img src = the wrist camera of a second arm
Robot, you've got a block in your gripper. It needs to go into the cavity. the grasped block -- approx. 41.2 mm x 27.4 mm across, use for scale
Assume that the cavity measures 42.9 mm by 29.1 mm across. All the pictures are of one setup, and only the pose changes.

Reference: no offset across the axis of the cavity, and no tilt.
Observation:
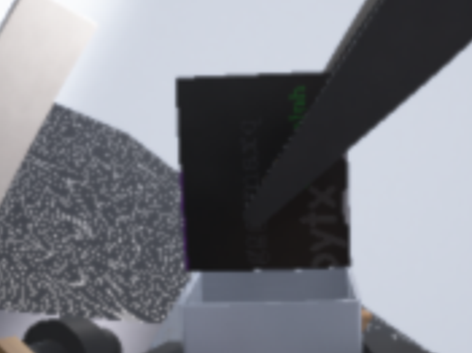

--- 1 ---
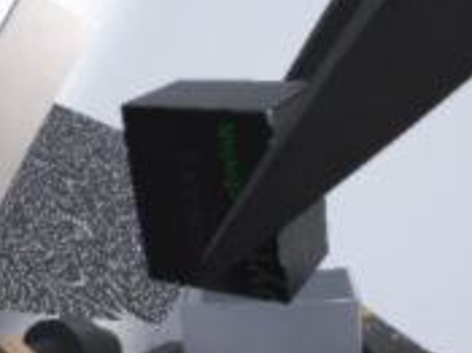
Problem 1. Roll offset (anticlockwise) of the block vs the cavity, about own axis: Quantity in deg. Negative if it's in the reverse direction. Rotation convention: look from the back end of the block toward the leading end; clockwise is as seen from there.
-24
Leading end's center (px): [239, 268]
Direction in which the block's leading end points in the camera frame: [0.07, 0.96, 0.27]

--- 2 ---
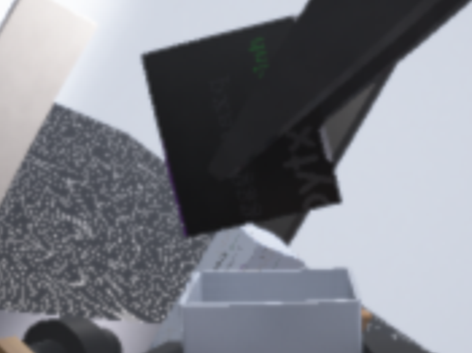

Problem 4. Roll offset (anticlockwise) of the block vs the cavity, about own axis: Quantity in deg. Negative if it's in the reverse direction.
-2
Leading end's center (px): [267, 212]
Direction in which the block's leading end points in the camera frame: [0.23, 0.97, 0.02]

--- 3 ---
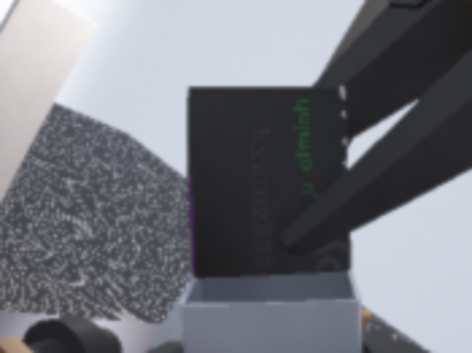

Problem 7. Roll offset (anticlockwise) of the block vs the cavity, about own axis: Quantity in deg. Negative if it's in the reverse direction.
11
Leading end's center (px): [266, 270]
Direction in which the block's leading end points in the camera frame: [0.04, 0.99, -0.14]

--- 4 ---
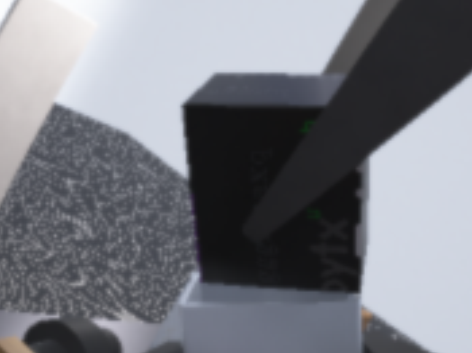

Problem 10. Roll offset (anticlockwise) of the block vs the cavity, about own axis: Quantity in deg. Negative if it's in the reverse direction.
-10
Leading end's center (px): [288, 262]
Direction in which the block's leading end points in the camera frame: [0.03, 0.95, 0.32]

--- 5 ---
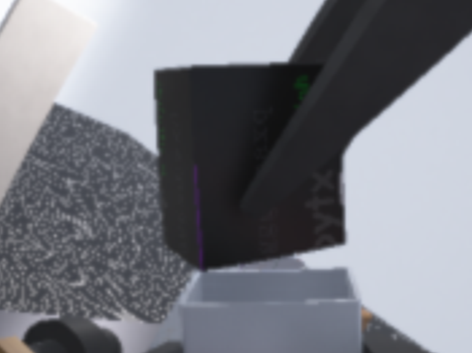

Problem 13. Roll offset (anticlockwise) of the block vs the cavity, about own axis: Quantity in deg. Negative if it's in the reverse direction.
30
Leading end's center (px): [253, 247]
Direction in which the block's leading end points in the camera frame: [0.04, 1.00, 0.07]

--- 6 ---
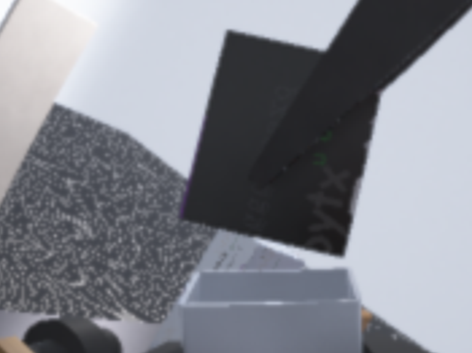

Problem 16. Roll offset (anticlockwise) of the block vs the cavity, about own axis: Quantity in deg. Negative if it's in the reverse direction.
-2
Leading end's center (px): [264, 236]
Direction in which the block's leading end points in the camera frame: [-0.23, 0.97, -0.12]

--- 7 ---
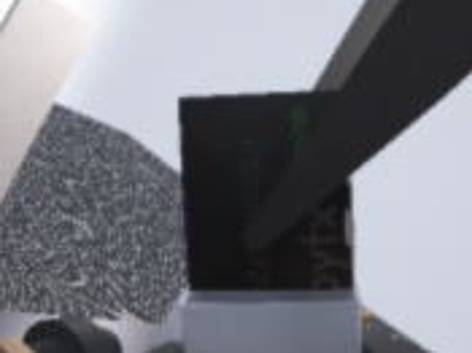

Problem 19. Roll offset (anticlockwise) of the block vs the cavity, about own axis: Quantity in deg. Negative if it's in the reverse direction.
-6
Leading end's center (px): [276, 278]
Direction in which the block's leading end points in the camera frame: [0.04, 1.00, -0.01]
